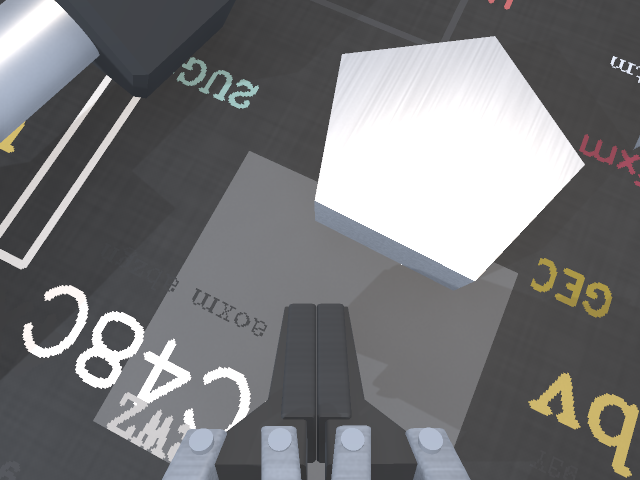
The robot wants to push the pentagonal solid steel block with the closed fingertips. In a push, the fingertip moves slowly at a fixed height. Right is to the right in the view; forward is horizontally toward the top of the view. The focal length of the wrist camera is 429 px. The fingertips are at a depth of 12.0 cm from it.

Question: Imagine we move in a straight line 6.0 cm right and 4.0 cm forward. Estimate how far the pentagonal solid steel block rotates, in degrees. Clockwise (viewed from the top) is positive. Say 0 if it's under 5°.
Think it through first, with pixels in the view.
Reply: The push goes from (316, 328) to (514, 194).
In the view, it goes mostly right.
The center of mass is at (433, 156). Projected to the push's height, it's at (436, 150).
The push's line passes below the center of mass.
Pushing right, below the center of mass, turns it counterclockwise.
Answer: -43
